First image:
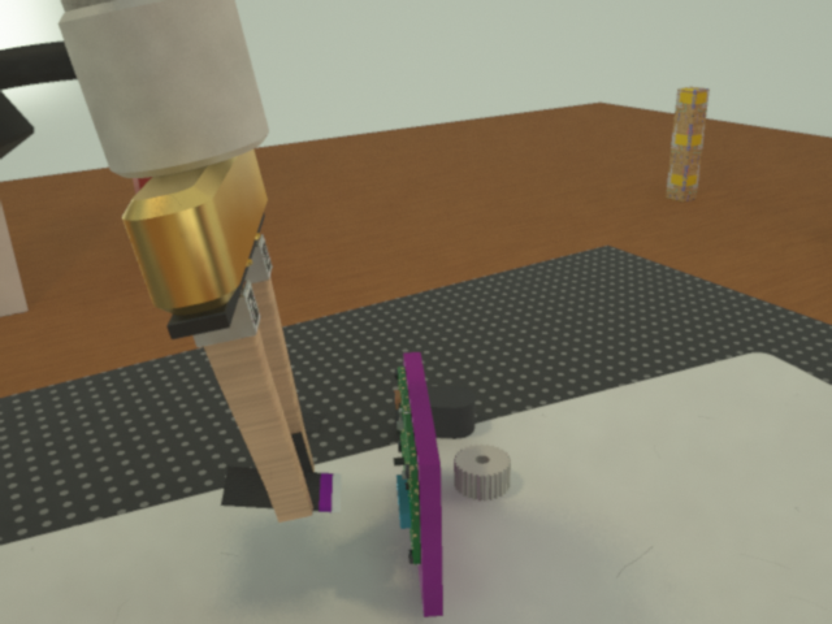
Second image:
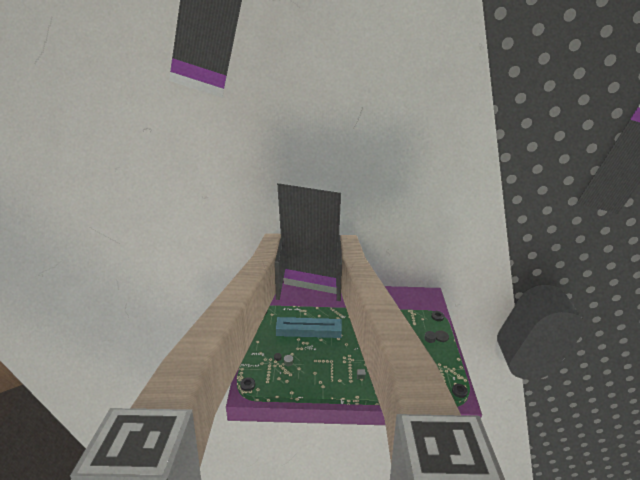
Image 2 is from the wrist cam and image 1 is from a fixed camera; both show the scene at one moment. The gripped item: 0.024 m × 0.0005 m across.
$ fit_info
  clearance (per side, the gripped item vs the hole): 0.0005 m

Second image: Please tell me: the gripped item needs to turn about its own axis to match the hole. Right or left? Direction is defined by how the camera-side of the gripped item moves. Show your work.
Across its tip, its midline runs from (285, 283) to (335, 293)
Matched to the hole, that would run from (284, 287) to (335, 288)
So it's rolled about 13° left
=> Right

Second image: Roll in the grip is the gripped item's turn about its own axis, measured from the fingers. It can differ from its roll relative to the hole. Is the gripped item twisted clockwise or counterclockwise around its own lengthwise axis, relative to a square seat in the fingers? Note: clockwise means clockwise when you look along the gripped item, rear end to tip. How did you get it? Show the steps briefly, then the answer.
Across its tip, its midline runs from (285, 283) to (335, 293)
Square in the fingers, that would run from (284, 287) to (335, 288)
So it's rolled about 13° clockwise
=> Clockwise

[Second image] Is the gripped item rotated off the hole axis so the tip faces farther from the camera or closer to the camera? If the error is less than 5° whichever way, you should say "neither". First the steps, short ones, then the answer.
If it were straight, the gripped item would be seen about 51° from end-on
It's seen about 41° from end-on
Its rear end leans 51 - 41 = 10° closer to the camera, so its tip points farther from the camera
=> Farther

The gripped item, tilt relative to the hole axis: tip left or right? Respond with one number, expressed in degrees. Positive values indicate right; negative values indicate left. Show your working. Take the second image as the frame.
Tip at (310, 288)
50 mm back along its center line: (308, 198)
If it were straight, that would be at (311, 186)
The difference has a component of 2.7 px left
At about 2.64 px/mm, that's 2.7 / 2.64 = 1.0 mm
Its rear end leans asin(1.0 / 50) = 1° that way, so its tip points right
=> +1

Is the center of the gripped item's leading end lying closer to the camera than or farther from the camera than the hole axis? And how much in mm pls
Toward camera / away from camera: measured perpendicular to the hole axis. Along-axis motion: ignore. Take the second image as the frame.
6.8 mm closer

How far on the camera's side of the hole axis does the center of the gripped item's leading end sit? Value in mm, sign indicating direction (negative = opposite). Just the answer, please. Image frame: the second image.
+6.8
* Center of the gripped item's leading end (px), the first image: (340, 492)
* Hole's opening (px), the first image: (398, 500)
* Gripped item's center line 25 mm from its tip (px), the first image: (288, 489)
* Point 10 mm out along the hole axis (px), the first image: (377, 502)
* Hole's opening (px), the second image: (309, 323)
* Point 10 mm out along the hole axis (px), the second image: (309, 307)
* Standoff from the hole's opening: 27.4 mm
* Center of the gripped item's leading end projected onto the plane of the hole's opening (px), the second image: (309, 333)
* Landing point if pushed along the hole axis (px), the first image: (397, 489)

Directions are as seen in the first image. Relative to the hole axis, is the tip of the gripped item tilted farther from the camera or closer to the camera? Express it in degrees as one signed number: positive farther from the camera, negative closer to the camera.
+7

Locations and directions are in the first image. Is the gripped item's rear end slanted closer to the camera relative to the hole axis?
Yes

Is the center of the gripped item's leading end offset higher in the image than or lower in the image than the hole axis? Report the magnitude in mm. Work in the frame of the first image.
5.6 mm higher

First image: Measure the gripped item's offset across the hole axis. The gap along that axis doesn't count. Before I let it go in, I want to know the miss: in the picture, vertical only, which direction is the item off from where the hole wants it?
Up
